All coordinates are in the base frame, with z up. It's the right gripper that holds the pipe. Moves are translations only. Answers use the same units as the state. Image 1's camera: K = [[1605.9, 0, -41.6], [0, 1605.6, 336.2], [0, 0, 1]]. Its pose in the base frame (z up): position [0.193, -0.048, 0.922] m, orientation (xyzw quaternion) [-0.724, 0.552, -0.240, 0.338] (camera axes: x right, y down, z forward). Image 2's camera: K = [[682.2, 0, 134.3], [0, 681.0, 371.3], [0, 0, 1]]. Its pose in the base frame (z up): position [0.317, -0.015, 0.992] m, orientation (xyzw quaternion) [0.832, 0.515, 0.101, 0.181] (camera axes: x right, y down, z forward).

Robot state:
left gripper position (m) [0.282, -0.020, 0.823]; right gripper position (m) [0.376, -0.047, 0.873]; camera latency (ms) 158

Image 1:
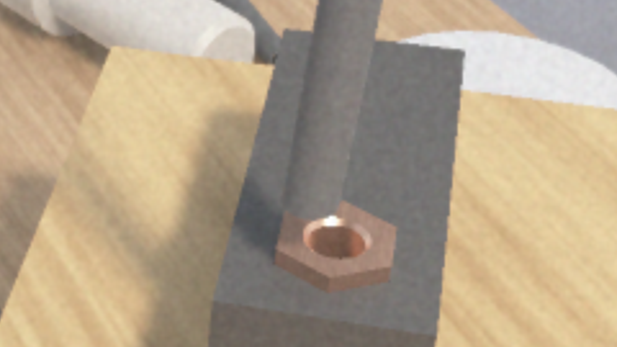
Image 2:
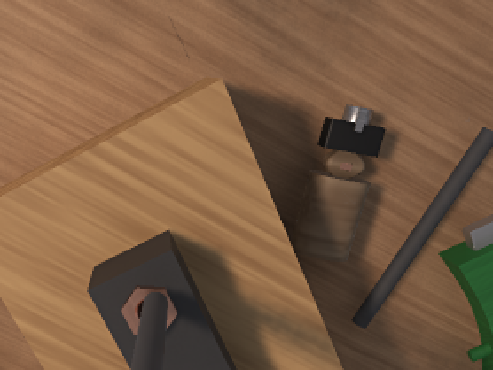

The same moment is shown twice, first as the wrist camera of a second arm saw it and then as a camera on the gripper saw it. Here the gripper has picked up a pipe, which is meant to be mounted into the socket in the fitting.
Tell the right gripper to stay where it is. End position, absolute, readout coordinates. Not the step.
[0.376, -0.047, 0.873]
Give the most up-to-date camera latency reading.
158 ms
